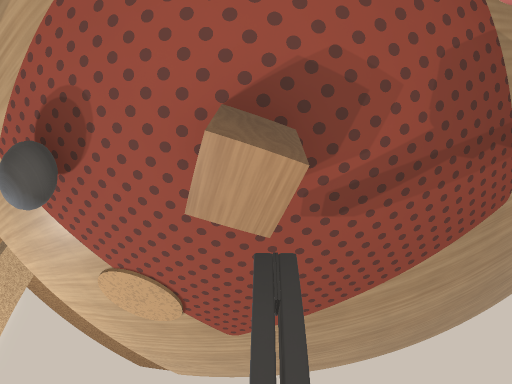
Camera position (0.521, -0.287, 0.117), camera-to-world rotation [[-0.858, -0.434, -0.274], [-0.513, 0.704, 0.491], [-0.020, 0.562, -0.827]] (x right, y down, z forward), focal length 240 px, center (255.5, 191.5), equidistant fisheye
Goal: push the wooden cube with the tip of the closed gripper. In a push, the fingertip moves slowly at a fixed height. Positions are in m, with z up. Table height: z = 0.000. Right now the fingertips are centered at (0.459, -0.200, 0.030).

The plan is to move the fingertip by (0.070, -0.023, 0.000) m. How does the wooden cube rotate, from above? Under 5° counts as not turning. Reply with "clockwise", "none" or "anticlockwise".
clockwise
